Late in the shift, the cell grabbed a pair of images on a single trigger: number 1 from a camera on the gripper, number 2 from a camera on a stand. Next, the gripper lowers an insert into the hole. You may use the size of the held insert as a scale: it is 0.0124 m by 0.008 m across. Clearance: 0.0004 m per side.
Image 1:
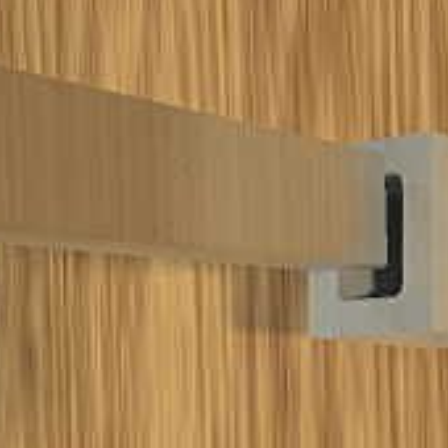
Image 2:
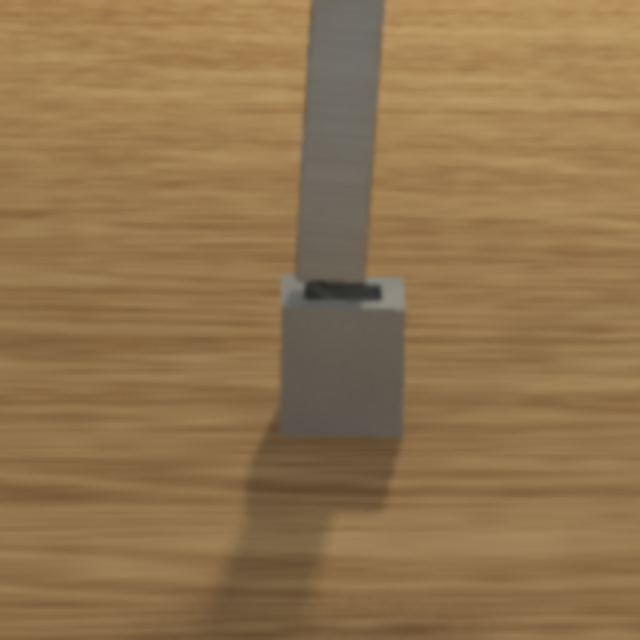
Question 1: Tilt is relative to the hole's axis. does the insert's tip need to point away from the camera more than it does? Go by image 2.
yes
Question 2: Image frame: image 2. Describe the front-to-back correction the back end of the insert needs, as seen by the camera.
Leaning toward the camera
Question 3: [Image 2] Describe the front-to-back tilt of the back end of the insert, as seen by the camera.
Leaning away from the camera
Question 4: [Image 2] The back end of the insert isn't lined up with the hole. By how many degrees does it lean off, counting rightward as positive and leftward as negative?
+3.1°
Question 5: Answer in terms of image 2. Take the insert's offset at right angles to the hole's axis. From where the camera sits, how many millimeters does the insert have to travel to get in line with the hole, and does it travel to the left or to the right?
2 mm, to the right
